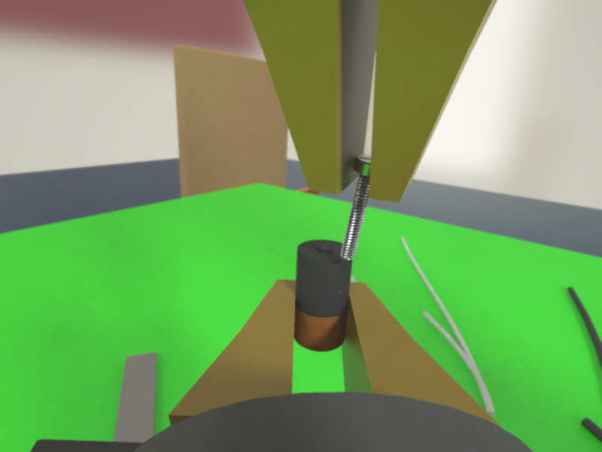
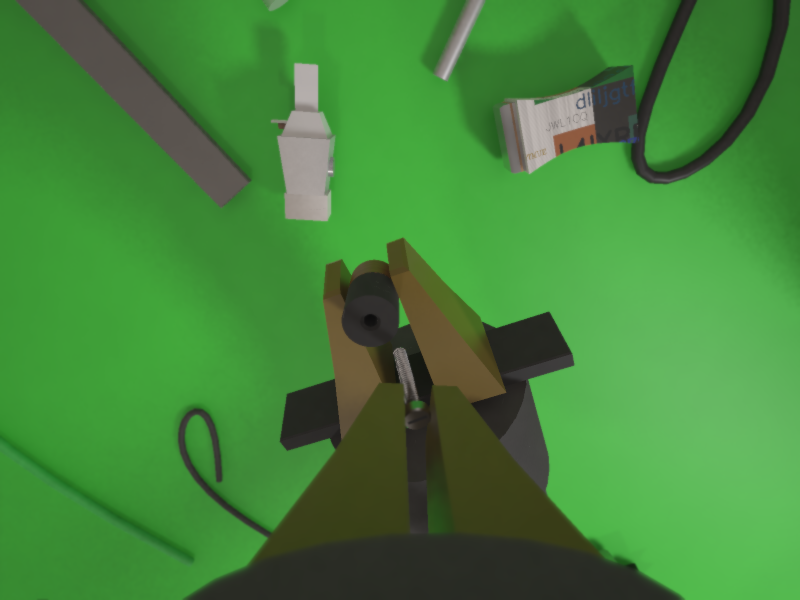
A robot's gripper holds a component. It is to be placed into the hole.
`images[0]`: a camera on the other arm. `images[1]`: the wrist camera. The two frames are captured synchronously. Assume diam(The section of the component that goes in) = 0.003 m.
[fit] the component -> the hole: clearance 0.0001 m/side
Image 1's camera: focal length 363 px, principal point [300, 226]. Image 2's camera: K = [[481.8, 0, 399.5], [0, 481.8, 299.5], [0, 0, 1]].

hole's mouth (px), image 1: [325, 249]
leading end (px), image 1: [346, 256]
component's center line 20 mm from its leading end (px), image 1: [368, 167]
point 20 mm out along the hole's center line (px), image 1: [331, 164]
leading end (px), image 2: [399, 352]
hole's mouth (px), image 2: [370, 321]
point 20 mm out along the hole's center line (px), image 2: [365, 369]
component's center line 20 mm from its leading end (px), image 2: [415, 414]
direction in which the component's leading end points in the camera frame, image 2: [-0.16, -0.52, 0.84]
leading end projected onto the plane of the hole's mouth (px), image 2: [399, 347]
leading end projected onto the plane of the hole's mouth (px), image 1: [346, 265]
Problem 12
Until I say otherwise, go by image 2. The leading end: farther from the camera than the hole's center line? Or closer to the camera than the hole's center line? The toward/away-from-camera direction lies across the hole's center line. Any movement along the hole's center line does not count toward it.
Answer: farther
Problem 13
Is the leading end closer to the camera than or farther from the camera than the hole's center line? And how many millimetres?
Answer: farther, 6 mm
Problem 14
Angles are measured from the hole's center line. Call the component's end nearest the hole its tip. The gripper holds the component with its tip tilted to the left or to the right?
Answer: The tip is tilted to the left.
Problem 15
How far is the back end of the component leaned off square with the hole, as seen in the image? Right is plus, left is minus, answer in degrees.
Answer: 9°
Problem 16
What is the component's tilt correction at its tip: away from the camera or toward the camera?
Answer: The tip needs 7° away from the camera.
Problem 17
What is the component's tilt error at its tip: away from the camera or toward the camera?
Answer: The tip is off by 7° toward the camera.
